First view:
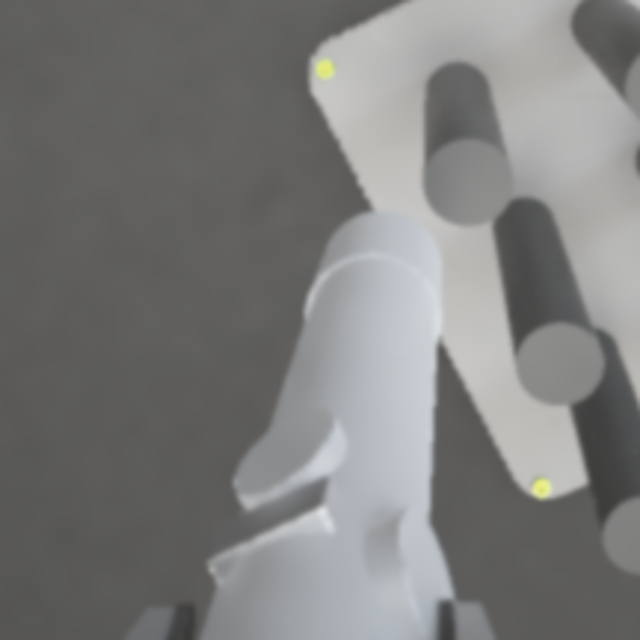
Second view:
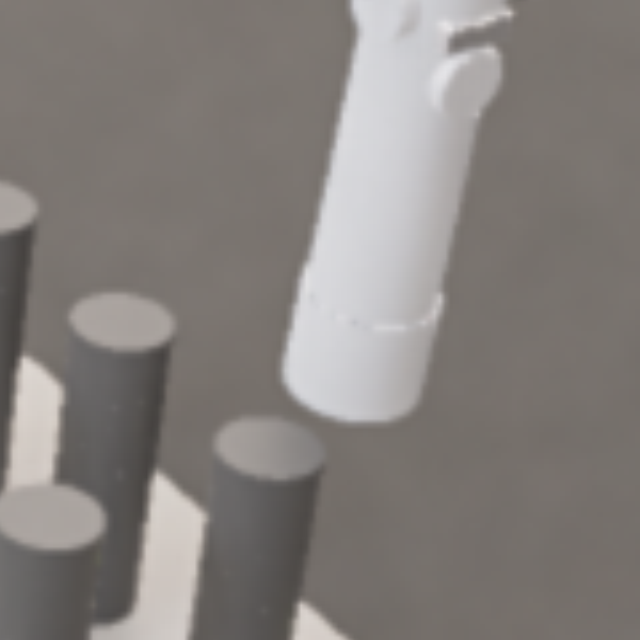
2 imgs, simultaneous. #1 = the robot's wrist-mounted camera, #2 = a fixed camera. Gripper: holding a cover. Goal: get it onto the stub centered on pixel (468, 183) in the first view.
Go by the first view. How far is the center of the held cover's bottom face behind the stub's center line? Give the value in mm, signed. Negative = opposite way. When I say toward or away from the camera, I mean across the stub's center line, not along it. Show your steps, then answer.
The first view: leading end at (382, 268), stub at (468, 183)
The second view: leading end at (351, 381), stub at (270, 447)
Let g be the gap along the axis, d the offset away from the first view's camera, and s the offset to the right in the first view
s ≈ -14.3 mm
In the first view it looks 11.9 mm out along the axis: 0.4 g + 0.91 d + 0.12 s = 11.9
In the second view it looks 11.2 mm out along the axis: 0.84 g + 0.53 d - 0.14 s = 11.2
Solving: g = 2.1 mm, d = 14.0 mm
So: 14.0
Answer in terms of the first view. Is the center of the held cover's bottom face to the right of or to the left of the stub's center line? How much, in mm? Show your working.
Leading end at (382, 268), stub at (468, 183)
Gap along the axis ≈ 2.0 mm
Pushed straight on, it lands at (383, 262)
Its miss has a component of 84.3 px to the left
Scale that way ≈ 5.91 px/mm
Offset = 84.3 / 5.91 = 14.3 mm
So: 14.3 mm left
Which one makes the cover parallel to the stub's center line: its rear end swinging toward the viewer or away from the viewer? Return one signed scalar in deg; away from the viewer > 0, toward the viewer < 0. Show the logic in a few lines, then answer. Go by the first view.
Leading end at (382, 268)
50 mm back along its center line: (341, 492)
If it were straight, that would be at (352, 521)
The difference has a component of 27.8 px toward the viewer
At about 8.82 px/mm, that's 27.8 / 8.82 = 3.2 mm
Its rear end leans asin(3.2 / 50) = 4° that way, so its leading end points away from the viewer
So: 4
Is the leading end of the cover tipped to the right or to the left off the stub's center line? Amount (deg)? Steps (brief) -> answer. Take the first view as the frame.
Leading end at (382, 268)
50 mm back along its center line: (341, 492)
If it were straight, that would be at (352, 521)
The difference has a component of 11.7 px to the left
At about 9.72 px/mm, that's 11.7 / 9.72 = 1.2 mm
Its rear end leans asin(1.2 / 50) = 1° that way, so its leading end points to the right
So: 1° right
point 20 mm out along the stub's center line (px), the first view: (475, 241)
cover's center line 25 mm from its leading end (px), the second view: (383, 239)
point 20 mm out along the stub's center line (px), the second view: (288, 328)
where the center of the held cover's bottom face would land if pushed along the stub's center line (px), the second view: (349, 393)
